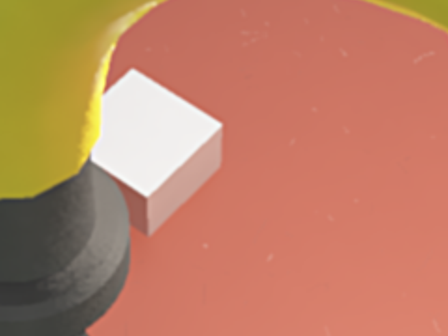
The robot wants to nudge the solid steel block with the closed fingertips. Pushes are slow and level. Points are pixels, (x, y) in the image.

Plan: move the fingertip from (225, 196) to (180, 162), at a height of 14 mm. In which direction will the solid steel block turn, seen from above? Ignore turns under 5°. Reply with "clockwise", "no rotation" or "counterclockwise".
counterclockwise
